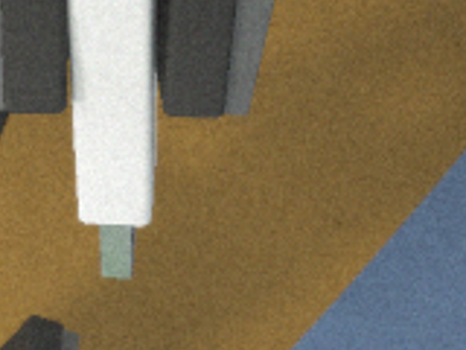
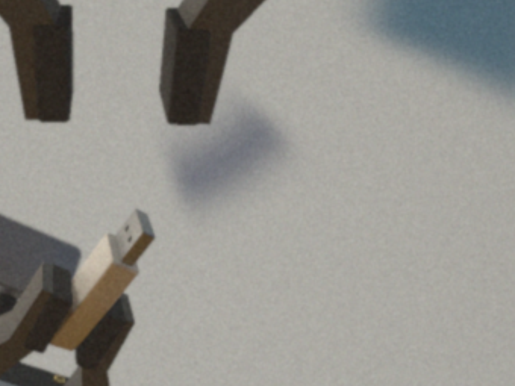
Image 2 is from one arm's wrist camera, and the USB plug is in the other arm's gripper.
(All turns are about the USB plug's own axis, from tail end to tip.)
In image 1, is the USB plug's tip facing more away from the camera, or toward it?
away
